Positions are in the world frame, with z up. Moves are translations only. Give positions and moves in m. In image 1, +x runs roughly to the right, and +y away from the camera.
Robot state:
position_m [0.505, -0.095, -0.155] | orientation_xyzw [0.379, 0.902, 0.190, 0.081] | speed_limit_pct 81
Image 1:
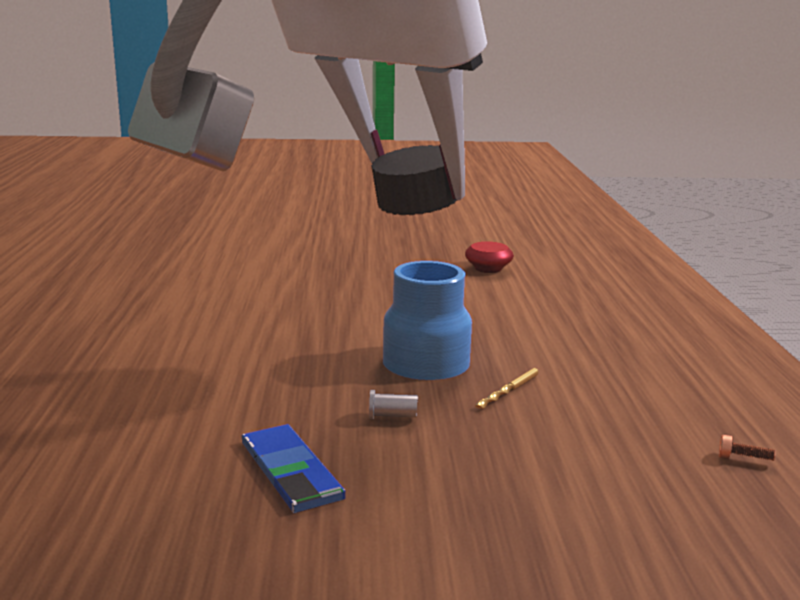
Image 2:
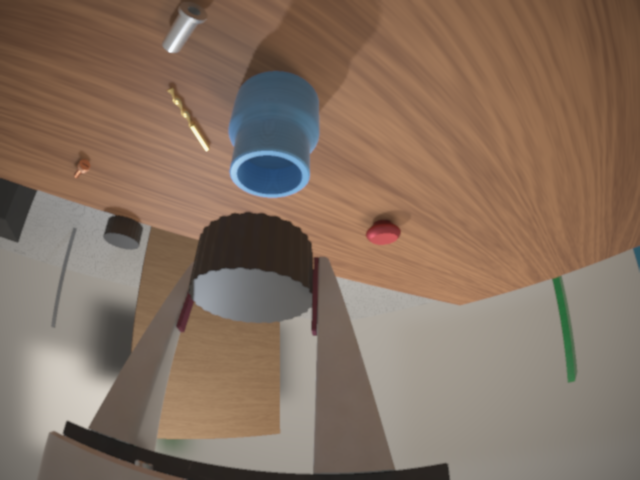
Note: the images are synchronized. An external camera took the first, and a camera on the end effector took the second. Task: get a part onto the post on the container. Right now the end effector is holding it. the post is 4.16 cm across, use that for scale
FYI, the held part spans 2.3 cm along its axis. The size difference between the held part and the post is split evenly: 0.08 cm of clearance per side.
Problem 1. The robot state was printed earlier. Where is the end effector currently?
[0.505, -0.095, -0.155]
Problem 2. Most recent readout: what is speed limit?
81%
